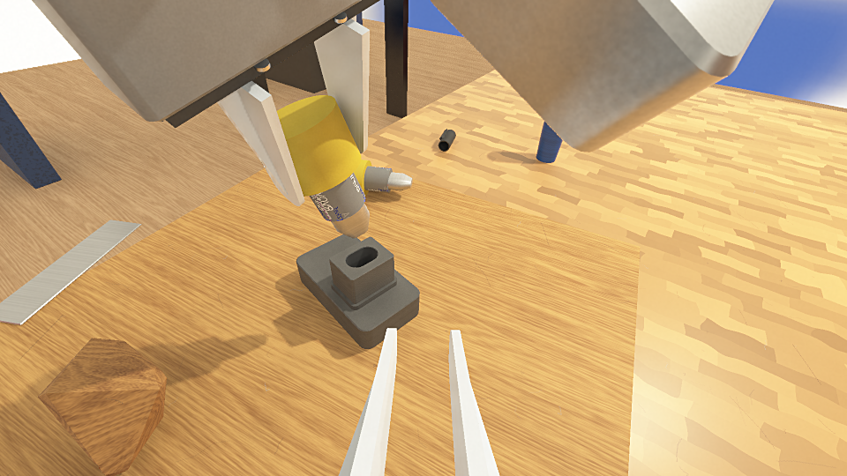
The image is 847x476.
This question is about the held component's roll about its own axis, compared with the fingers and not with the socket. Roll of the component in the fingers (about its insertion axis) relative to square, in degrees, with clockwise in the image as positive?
23°
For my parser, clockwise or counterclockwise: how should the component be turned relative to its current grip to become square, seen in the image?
counterclockwise
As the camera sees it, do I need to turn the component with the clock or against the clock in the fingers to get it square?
against
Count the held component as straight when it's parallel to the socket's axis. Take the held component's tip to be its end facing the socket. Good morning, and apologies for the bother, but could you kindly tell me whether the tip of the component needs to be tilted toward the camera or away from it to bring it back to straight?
Toward
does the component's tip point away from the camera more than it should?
yes
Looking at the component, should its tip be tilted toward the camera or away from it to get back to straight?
toward
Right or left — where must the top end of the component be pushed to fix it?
It must be pushed to the right.
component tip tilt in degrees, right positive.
18
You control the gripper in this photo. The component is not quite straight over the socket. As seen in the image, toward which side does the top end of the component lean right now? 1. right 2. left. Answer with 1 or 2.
2
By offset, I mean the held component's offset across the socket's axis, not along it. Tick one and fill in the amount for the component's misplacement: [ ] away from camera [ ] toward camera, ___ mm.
Toward camera, 7.6 mm
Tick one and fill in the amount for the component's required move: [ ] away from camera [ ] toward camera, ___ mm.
Away from camera, 7.6 mm
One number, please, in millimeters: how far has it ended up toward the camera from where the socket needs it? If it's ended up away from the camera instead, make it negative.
+7.6 mm
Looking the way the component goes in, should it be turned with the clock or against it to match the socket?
Against it
